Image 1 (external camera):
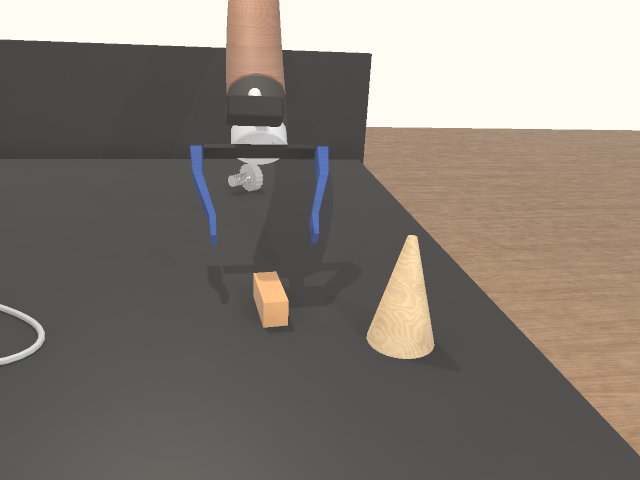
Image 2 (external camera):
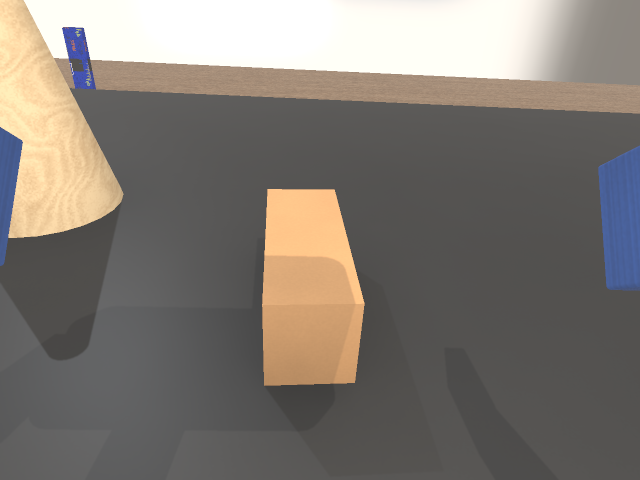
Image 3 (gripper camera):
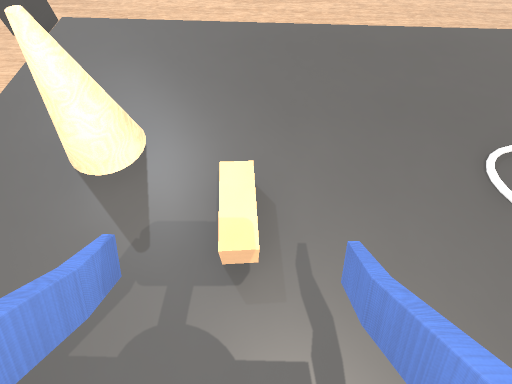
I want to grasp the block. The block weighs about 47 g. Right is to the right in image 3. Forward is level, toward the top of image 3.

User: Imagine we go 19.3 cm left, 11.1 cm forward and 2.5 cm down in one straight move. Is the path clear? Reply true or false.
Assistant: false
